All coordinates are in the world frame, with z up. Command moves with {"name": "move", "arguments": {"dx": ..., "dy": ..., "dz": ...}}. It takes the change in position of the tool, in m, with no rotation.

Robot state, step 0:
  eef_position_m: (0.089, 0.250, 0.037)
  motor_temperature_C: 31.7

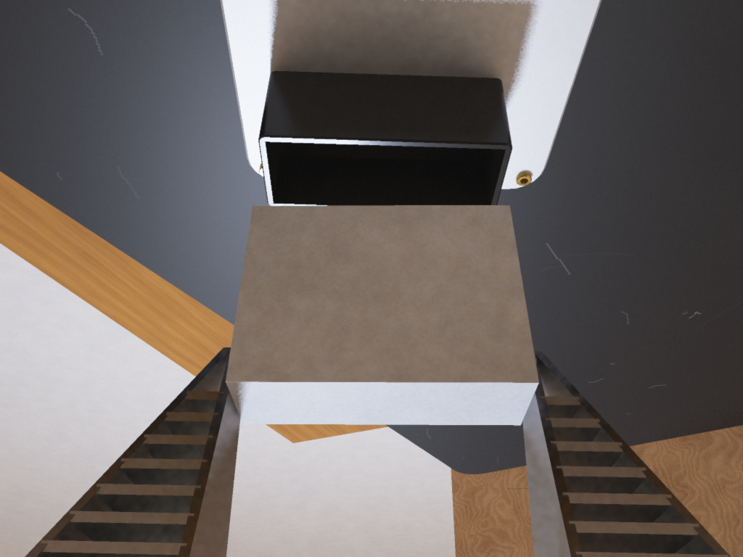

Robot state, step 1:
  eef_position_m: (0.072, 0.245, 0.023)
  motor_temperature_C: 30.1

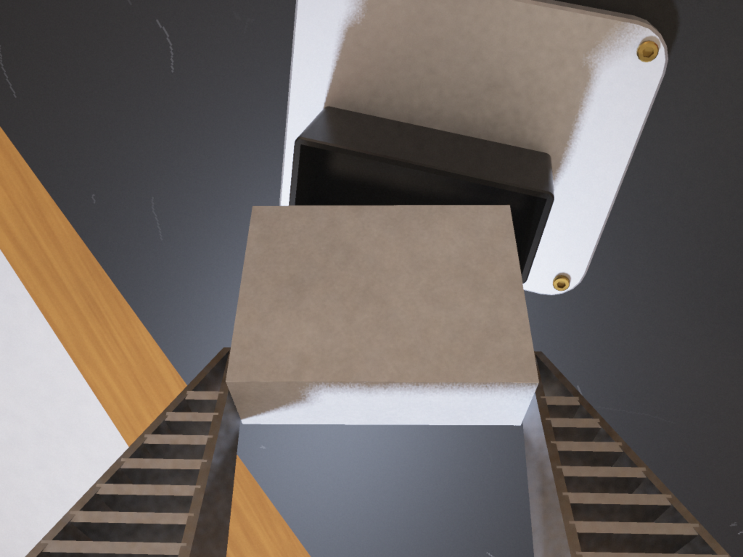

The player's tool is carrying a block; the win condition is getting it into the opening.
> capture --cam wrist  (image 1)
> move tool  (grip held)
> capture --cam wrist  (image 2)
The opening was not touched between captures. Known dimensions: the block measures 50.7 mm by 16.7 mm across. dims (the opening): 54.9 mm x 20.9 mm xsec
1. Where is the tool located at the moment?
(0.072, 0.245, 0.023)
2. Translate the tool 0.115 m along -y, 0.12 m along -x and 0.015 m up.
{"name": "move", "arguments": {"dx": -0.120, "dy": -0.115, "dz": 0.015}}
